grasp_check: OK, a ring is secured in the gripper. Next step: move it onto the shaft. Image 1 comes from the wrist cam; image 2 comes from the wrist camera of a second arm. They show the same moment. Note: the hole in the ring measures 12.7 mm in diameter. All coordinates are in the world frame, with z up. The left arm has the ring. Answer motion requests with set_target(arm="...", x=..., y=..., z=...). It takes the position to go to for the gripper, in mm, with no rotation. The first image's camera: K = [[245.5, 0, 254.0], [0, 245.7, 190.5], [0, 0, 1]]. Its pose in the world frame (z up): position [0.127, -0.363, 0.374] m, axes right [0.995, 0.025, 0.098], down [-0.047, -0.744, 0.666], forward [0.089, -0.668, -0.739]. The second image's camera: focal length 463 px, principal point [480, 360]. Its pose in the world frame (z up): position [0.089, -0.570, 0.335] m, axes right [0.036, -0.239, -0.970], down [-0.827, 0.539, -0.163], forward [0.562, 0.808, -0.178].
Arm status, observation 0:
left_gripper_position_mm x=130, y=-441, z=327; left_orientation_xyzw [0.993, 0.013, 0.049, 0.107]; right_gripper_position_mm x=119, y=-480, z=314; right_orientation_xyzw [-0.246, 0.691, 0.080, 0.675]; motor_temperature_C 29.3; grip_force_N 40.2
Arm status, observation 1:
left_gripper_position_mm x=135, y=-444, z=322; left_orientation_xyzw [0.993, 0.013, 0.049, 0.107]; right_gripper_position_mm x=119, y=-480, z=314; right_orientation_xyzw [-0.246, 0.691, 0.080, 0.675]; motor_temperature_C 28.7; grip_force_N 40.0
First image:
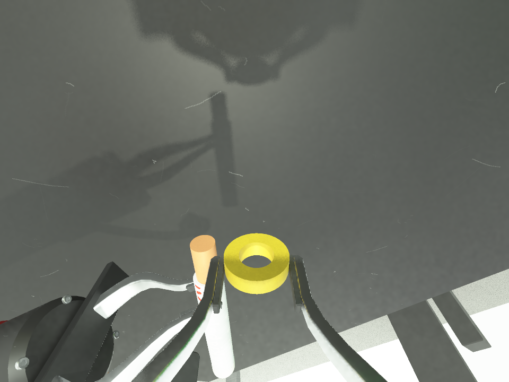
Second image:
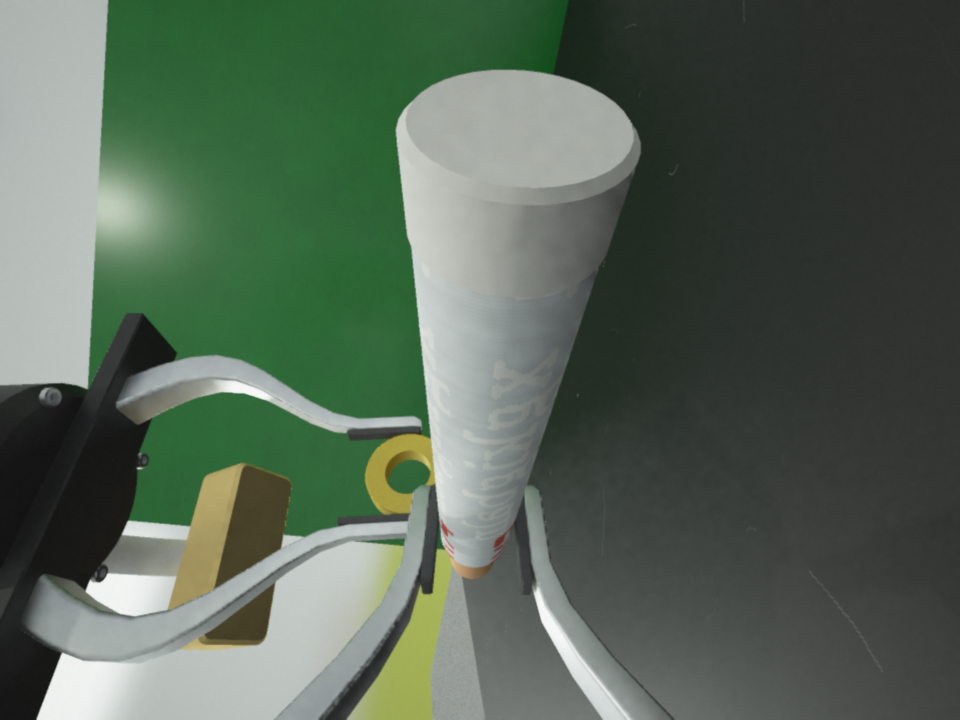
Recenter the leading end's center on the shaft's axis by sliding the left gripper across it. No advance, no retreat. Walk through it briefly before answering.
Now at x=135, y=-444, z=322
Move by x=-22, y=-4, z=-18
x: 135 - 22 = 113
y: -444 - 4 = -448
z: 322 - 18 = 304
Answer: set_target(arm="left", x=113, y=-448, z=304)
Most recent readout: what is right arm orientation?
[-0.246, 0.691, 0.080, 0.675]
